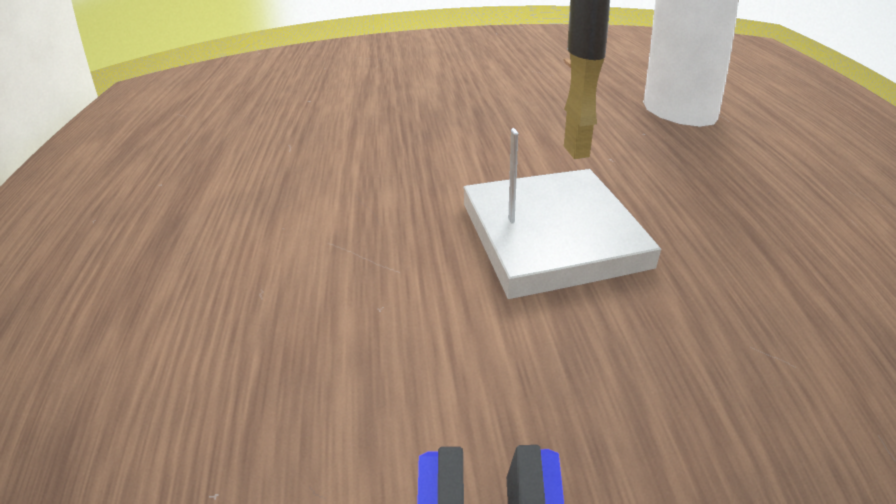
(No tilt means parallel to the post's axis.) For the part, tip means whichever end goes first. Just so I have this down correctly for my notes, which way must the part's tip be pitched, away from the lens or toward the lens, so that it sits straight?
Toward
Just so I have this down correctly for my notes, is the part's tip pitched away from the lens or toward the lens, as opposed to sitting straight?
Away
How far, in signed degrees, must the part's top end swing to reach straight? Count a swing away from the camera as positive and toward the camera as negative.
+4°
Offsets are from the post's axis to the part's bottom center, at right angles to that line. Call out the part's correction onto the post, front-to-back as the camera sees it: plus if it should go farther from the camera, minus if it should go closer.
+21 mm
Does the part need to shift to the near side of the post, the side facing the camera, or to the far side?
far
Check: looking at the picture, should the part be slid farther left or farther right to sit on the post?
Farther left
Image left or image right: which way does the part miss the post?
Image right
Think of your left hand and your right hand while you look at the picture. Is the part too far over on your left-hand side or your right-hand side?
It's too far over on the right-hand side.
